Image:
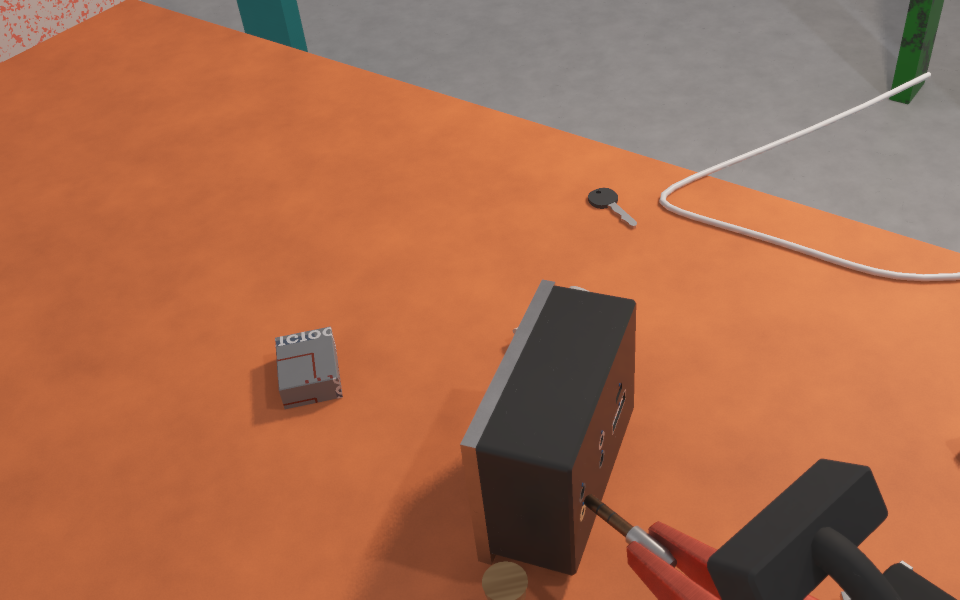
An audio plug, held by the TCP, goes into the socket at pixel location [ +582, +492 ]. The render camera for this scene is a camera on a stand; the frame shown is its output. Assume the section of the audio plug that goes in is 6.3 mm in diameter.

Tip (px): (587, 498)
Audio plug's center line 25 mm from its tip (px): (624, 528)
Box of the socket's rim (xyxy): [580, 485, 584, 499]
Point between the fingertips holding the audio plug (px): (641, 541)
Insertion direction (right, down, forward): [-0.93, -0.18, 0.32]
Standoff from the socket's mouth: 3.9 mm
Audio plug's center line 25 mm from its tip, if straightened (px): (638, 511)
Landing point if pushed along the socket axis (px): (579, 496)
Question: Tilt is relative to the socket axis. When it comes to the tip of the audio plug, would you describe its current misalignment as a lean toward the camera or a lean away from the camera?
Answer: Away
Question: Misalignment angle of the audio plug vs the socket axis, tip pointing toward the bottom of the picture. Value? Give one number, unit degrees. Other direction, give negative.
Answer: -21
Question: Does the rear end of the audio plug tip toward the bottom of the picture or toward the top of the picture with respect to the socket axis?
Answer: Down
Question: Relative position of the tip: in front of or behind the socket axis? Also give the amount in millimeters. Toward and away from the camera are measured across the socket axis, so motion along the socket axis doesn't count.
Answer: Hard to tell from this view: probably between 10.0 mm in front and 2.0 mm behind. A closer look or another angle would help.
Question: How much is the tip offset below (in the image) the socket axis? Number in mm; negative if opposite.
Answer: 2.3
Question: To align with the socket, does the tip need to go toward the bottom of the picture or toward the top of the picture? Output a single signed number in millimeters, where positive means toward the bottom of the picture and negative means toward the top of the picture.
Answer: -2.3
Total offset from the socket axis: 5.6 mm
